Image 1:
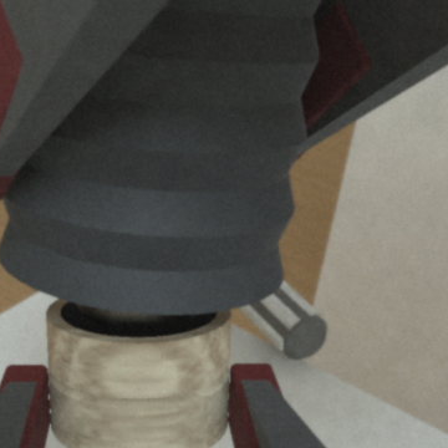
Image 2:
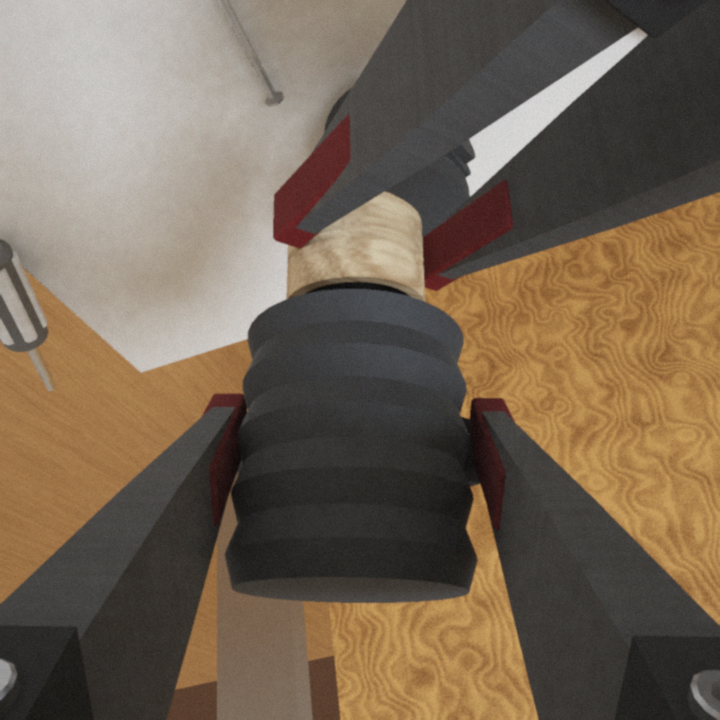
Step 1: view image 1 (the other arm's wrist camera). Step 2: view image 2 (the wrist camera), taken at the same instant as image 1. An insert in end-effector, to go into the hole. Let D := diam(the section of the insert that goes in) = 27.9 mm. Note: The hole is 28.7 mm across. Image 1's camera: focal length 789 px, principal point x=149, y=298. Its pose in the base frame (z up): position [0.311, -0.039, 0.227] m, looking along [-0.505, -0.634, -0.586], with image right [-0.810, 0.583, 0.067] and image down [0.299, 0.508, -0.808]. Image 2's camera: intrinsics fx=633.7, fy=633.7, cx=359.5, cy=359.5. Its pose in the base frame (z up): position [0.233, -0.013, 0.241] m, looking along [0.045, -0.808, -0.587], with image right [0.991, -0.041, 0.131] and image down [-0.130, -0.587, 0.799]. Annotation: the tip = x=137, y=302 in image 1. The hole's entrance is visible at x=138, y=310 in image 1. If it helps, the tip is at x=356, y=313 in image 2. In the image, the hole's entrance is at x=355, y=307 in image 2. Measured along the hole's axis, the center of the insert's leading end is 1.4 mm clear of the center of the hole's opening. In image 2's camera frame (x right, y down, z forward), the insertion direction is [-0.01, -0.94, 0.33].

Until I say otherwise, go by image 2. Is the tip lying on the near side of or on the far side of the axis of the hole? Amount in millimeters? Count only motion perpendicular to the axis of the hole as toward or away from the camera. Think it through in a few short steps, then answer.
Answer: Image 2: tip at x=356, y=313, hole at x=355, y=307
Image 1: tip at x=137, y=302, hole at x=138, y=310
Let g be the gap along the axis, d the offset away from image 2's camera, and s the offset to the right in image 2
s ≈ 0.1 mm
In image 2 it looks 1.4 mm out along the axis: 0.91 g + 0.4 d = 1.4
In image 1 it looks -0.2 mm across the axis (right is positive): -0.56 d - 0.83 s = -0.2
Solving: g = 1.4 mm, d = 0.2 mm
Answer: Far side, 0.2 mm
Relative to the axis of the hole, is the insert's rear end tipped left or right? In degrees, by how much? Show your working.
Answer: Tip at x=356, y=313
50 mm back along its center line: x=351, y=522
If it were straight, that would be at x=357, y=526
The difference has a component of 5.4 px left
At about 4.72 px/mm, that's 5.4 / 4.72 = 1.1 mm
Its rear end leans asin(1.1 / 50) = 1° that way, so its tip points right
Answer: Left, 1°
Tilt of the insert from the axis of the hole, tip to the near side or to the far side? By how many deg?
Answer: Far side, 7°
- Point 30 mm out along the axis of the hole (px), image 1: x=137, y=143
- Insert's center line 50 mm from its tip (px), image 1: x=162, y=11
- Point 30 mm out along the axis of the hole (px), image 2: x=356, y=429
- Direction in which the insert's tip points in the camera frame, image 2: [0.01, -0.90, 0.44]
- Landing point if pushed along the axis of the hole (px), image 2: x=356, y=308
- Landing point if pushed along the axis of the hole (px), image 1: x=137, y=309
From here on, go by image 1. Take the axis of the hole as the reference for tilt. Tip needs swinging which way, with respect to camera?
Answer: Toward the camera.
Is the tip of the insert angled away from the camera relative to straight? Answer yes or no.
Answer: yes
